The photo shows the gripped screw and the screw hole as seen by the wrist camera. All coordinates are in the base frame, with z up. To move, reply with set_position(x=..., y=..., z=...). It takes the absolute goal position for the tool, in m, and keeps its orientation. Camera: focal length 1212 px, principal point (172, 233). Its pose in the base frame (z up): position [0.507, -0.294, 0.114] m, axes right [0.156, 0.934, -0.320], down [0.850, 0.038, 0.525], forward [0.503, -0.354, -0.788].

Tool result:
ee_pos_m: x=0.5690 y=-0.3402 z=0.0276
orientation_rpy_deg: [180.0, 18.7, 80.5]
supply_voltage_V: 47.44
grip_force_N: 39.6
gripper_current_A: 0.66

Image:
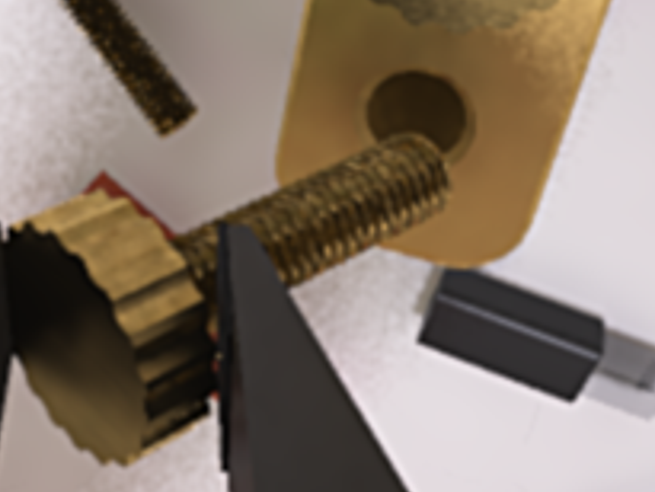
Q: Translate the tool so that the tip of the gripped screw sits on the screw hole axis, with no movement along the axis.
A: set_position(x=0.5646, y=-0.3411, z=0.0276)
